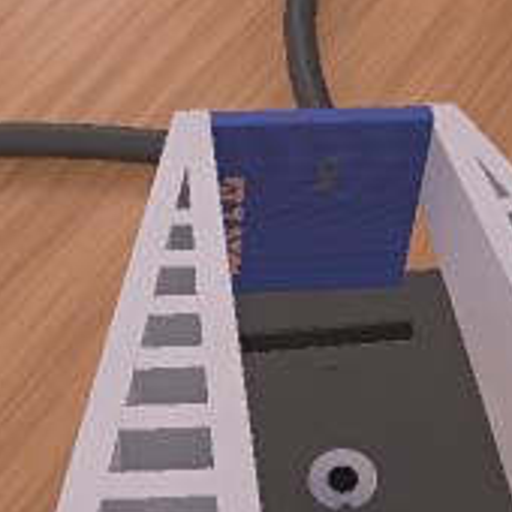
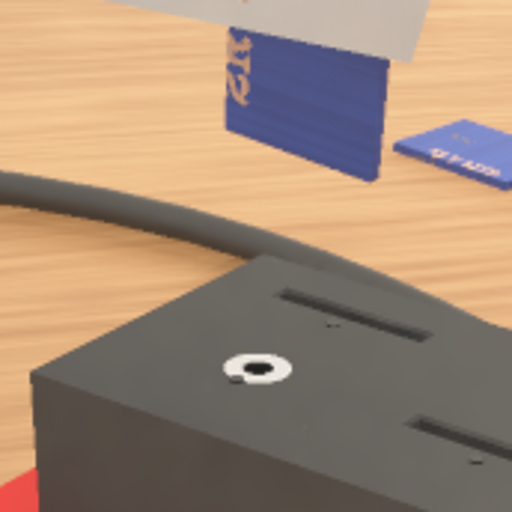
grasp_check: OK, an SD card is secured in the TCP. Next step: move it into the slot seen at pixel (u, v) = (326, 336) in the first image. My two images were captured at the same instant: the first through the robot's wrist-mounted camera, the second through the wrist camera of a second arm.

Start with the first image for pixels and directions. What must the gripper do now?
Tilt the SD card's rear end 4° to the left, pivoting on its leading end. Move the SD card 2.8 mm to the right and 8.6 mm further from the camera. Then slide it straight in.

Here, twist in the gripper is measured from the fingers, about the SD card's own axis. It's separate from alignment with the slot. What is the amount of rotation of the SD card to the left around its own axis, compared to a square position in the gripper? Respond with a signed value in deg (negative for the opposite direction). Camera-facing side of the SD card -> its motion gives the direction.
0
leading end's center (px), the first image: (304, 284)
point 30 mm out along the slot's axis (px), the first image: (326, 206)
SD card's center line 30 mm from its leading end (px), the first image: (321, 126)
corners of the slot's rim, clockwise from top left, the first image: (238, 334), (411, 320), (414, 337), (239, 352)
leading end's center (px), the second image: (300, 154)
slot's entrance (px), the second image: (352, 314)
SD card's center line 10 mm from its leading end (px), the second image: (305, 83)
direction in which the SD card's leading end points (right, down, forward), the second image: [-0.14, 0.80, 0.58]
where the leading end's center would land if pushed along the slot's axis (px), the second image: (298, 326)
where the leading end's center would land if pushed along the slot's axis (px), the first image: (306, 388)

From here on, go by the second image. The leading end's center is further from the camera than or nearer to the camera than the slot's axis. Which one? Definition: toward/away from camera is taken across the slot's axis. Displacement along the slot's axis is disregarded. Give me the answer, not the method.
nearer

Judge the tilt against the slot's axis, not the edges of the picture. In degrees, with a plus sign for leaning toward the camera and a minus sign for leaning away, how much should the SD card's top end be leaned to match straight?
-3°

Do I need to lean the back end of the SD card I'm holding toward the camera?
No.

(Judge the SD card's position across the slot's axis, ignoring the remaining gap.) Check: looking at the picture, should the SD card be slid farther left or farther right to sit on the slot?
Farther right
